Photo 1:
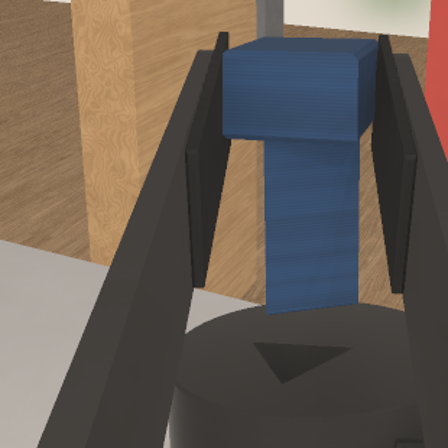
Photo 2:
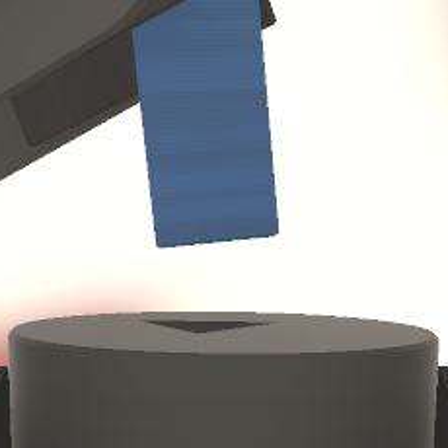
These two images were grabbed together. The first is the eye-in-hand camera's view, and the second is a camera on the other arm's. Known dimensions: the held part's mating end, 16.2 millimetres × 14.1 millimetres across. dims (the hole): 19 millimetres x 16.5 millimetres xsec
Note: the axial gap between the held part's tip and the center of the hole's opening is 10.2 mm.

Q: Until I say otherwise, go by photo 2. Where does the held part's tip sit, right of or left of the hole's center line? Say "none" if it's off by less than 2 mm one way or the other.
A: none
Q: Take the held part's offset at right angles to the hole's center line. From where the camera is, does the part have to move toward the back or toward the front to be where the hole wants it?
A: back
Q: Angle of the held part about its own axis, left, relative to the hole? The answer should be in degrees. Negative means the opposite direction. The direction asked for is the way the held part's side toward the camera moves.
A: 33
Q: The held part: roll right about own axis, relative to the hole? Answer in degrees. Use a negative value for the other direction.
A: -33
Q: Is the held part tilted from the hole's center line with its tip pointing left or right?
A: right
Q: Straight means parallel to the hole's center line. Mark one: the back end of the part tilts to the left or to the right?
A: left
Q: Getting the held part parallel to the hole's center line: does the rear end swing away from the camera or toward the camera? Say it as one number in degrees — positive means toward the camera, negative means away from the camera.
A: 1
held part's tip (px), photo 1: (305, 298)
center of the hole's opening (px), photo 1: (296, 357)
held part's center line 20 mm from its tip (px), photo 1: (304, 189)
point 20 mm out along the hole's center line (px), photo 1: (291, 245)
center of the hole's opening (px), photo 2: (204, 325)
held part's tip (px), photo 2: (204, 243)
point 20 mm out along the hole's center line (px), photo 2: (205, 162)
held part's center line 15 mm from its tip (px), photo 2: (191, 117)
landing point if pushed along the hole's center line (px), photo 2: (203, 326)
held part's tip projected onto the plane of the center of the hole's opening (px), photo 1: (307, 355)
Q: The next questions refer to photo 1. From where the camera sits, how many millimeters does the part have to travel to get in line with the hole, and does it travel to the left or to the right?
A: 2 mm, to the left
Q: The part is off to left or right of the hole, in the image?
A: Right
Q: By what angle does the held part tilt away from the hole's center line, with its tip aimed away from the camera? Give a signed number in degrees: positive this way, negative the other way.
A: 6
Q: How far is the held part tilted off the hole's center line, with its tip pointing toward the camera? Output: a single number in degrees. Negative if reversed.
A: -6
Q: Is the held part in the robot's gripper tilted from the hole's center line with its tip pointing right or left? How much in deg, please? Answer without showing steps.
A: left, 2°
